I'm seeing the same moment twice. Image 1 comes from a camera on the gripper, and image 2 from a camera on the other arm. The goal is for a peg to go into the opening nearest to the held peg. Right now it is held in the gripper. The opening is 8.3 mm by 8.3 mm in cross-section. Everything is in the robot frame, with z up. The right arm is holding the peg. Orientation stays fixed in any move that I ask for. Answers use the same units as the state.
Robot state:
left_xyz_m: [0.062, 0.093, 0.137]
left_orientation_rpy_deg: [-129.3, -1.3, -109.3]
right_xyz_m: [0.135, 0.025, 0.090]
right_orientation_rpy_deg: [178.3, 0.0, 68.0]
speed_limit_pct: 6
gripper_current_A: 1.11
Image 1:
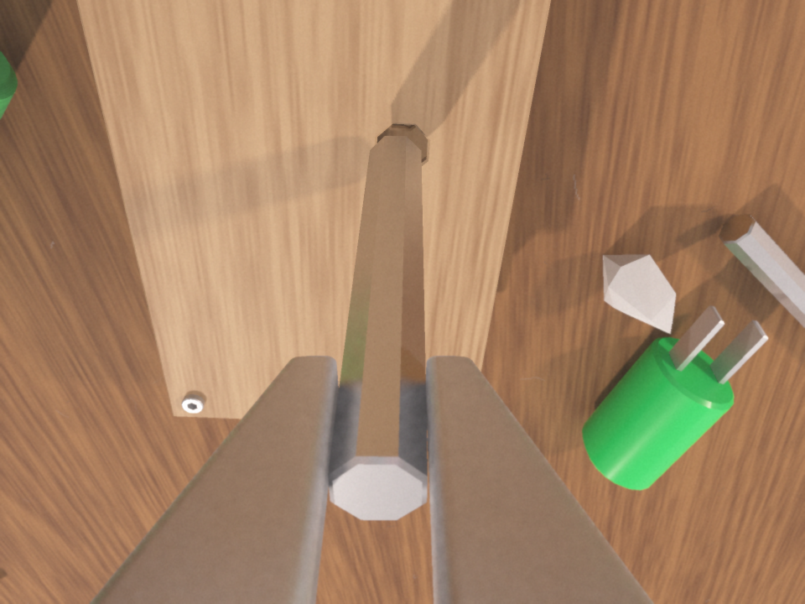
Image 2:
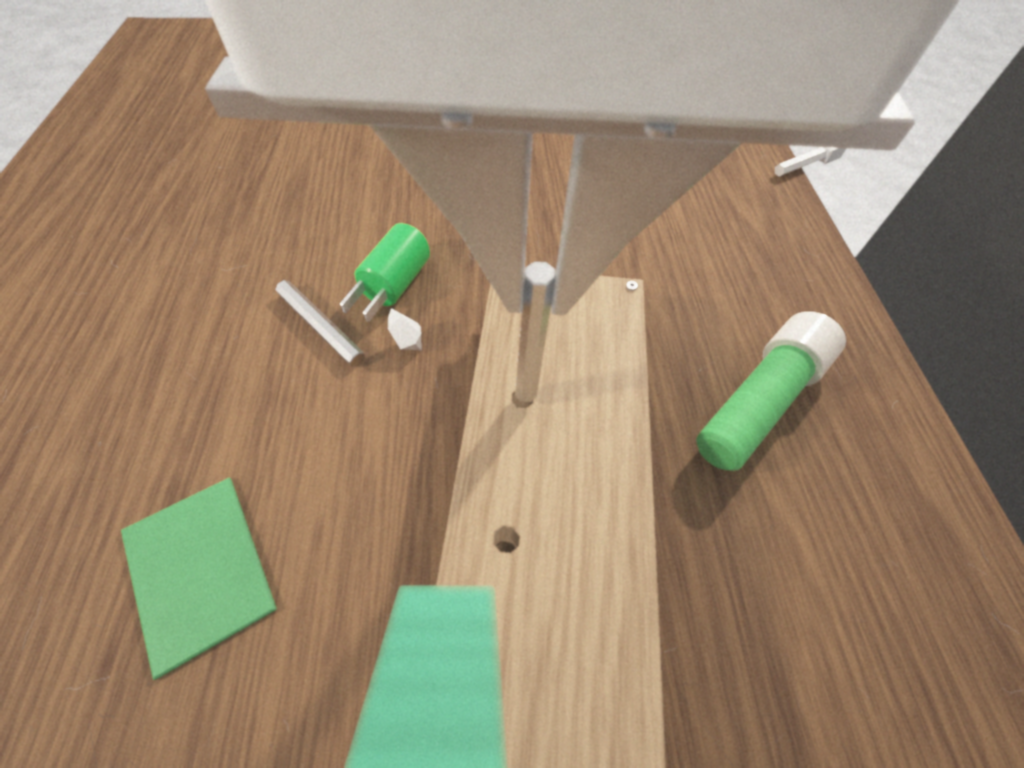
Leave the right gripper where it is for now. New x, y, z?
[0.135, 0.025, 0.090]

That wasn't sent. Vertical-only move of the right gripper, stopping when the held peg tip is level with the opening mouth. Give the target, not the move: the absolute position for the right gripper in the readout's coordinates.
[0.135, 0.025, 0.086]
